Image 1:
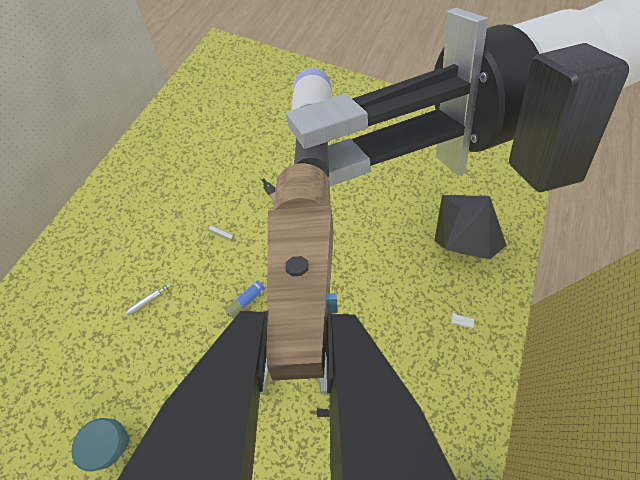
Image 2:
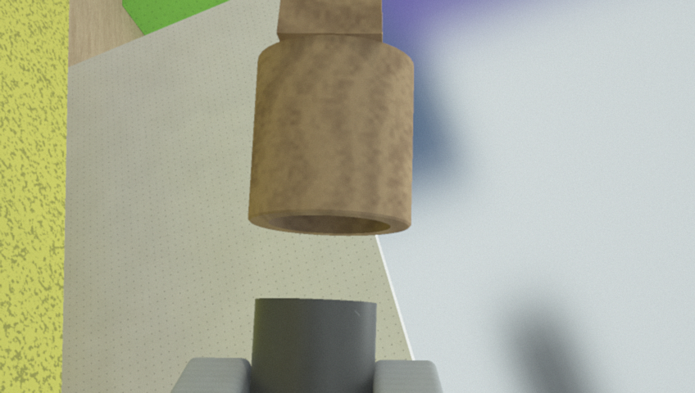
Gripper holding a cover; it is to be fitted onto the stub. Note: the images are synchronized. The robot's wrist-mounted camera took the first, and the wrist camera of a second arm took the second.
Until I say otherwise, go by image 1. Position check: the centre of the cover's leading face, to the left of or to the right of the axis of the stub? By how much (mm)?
4 mm left
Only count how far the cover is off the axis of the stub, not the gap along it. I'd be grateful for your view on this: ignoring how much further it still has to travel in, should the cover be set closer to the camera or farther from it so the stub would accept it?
farther
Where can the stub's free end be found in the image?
[311, 173]
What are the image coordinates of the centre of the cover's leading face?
[303, 186]
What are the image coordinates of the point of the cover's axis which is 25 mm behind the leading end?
[301, 222]
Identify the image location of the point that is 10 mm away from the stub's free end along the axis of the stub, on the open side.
[311, 185]
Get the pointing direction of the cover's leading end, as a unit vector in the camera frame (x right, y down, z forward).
[-0.01, -0.69, 0.73]
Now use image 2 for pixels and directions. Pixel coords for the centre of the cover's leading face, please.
[329, 225]
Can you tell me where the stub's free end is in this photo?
[316, 301]
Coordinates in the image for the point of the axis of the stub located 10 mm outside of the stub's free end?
[319, 230]
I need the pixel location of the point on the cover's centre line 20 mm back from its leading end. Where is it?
[334, 96]
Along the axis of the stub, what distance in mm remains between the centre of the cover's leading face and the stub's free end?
11 mm
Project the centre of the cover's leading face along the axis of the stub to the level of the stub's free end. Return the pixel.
[326, 302]
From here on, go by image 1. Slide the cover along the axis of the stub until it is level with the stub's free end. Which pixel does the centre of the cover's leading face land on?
[303, 171]
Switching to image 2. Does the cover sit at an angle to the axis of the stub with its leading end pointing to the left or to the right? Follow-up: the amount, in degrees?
0 degrees
